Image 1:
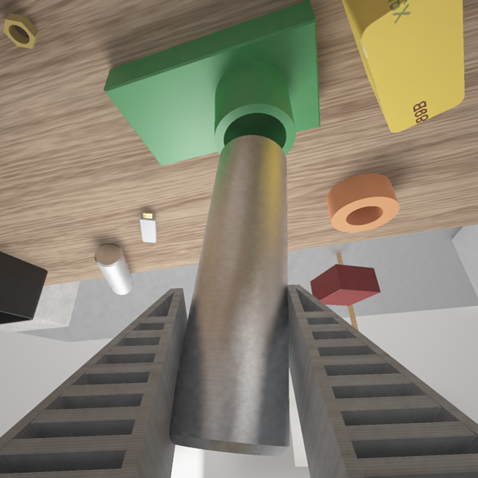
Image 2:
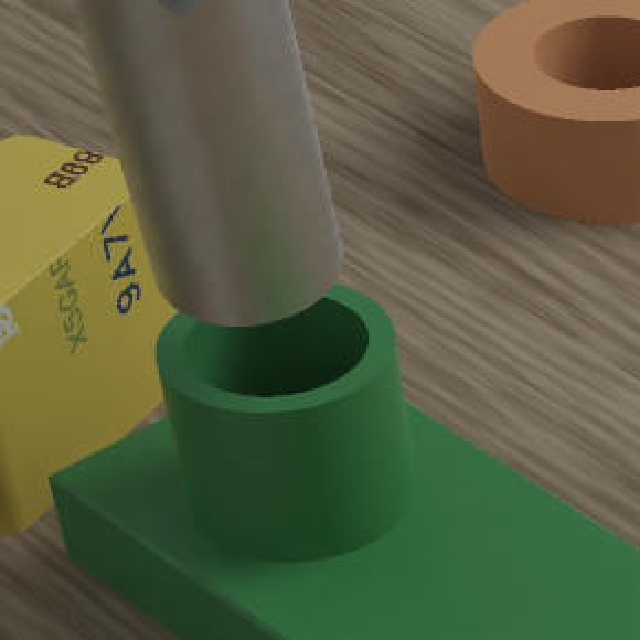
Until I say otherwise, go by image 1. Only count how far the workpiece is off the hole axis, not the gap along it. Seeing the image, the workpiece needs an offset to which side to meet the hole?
The right
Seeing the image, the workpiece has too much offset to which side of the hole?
The left
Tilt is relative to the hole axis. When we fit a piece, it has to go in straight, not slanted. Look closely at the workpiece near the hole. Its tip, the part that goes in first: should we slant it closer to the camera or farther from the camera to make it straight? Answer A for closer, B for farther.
A
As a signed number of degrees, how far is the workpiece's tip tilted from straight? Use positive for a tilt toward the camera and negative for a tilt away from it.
-6°
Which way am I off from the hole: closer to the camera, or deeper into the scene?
Closer to the camera.
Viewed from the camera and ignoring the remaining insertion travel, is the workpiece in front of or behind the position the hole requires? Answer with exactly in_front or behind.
in_front
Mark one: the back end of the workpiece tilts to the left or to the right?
left
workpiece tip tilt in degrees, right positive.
6
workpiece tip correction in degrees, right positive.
-6
